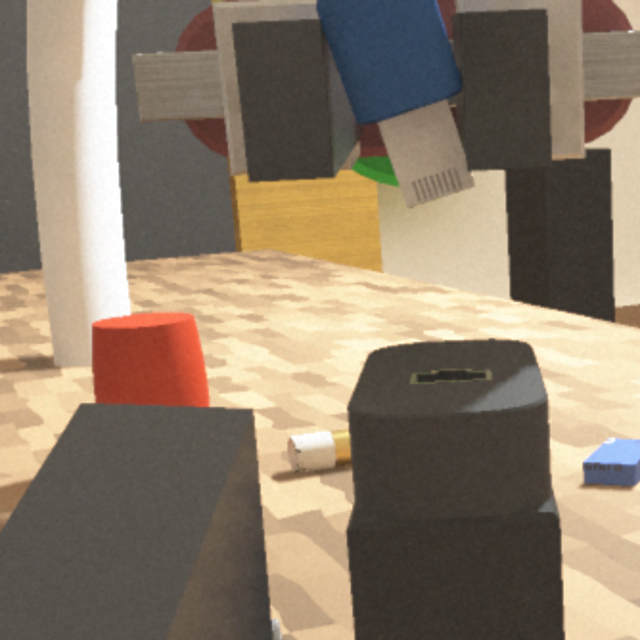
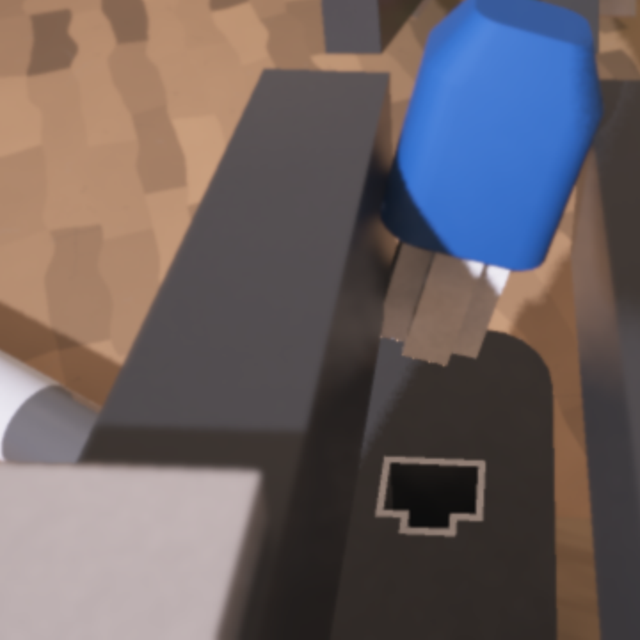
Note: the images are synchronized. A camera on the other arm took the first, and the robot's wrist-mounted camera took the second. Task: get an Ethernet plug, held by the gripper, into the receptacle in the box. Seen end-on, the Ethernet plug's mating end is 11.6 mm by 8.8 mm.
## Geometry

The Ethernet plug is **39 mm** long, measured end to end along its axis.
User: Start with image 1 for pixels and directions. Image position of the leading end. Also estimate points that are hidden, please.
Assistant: (440, 193)

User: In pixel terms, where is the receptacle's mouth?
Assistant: (451, 377)

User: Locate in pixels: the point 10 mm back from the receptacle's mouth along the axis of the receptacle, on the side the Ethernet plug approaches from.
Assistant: (447, 319)

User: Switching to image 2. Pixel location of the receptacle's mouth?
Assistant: (431, 487)

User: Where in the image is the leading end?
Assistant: (427, 328)

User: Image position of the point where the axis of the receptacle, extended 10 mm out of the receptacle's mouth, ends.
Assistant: (430, 441)

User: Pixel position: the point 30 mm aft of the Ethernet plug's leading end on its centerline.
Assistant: (504, 100)

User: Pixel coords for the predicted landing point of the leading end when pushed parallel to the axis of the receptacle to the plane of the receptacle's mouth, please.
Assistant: (431, 488)

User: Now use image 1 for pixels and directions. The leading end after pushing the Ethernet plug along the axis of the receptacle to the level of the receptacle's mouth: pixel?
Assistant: (451, 376)

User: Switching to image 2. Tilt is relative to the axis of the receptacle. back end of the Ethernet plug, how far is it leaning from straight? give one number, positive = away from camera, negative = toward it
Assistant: +7.4°

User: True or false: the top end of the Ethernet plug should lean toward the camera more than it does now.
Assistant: True

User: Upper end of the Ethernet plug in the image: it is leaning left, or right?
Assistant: right

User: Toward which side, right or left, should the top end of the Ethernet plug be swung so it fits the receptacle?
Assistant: left
